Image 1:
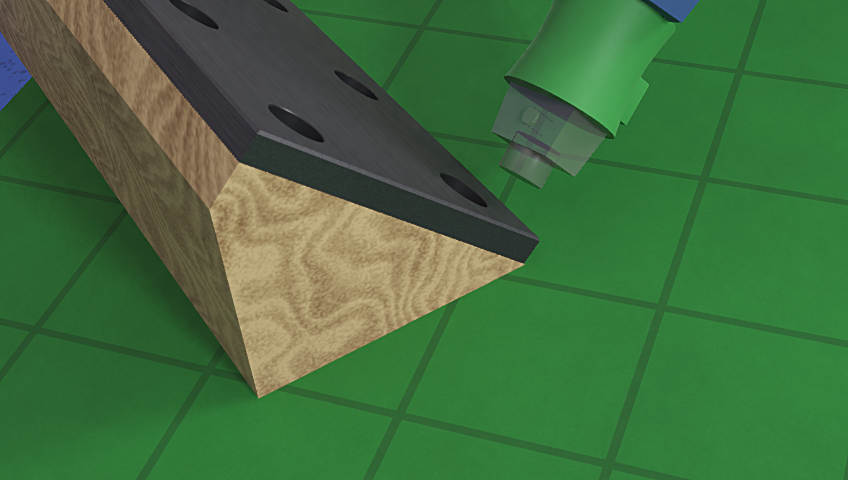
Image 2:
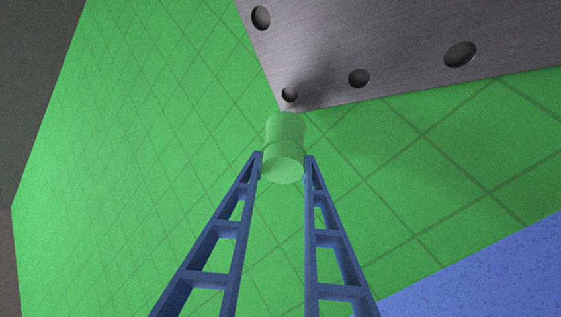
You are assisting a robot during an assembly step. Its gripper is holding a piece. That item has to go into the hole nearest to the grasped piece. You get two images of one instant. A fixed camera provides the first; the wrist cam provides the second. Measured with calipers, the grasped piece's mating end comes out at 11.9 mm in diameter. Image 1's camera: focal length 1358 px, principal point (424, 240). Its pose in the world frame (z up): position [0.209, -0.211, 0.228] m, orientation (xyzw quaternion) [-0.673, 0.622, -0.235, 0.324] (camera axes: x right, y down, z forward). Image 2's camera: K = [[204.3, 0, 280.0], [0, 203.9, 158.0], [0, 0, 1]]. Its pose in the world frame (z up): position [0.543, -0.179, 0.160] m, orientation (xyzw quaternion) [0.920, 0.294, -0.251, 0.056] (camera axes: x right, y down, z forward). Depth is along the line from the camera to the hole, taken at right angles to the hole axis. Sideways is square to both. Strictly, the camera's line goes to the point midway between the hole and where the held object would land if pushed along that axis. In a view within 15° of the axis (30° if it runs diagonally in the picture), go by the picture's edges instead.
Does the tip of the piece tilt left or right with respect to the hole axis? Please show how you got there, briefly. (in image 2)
Tip at (287, 112)
50 mm back along its center line: (283, 158)
If it were straight, that would be at (263, 153)
The difference has a component of 19.3 px right
At about 1.55 px/mm, that's 19.3 / 1.55 = 12.5 mm
Its rear end leans asin(12.5 / 50) = 14° that way, so its tip points left
Answer: left
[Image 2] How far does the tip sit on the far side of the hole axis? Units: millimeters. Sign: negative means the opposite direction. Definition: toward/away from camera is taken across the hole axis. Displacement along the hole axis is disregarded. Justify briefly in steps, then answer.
Image 2: tip at (287, 112), hole at (289, 95)
Image 1: tip at (519, 177), hole at (464, 190)
Let g be the gap along the axis, d the offset away from image 2's camera, and s the offset to the right in image 2
s ≈ 5.7 mm
In image 2 it looks 12.3 mm out along the axis: 0.54 g + 0.84 d - 0.03 s = 12.3
In image 1 it looks 9.9 mm out along the axis: 0.98 g + 0.2 s = 9.9
Solving: g = 8.9 mm, d = 9.1 mm
Answer: 9.1
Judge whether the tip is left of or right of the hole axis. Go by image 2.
right
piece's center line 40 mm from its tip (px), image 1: (602, 31)
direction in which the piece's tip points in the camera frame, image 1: [-0.49, 0.87, -0.01]
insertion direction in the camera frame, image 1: [-0.54, 0.80, 0.24]
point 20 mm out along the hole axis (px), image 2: (281, 108)
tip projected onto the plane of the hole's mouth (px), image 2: (290, 107)
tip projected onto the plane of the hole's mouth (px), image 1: (498, 207)
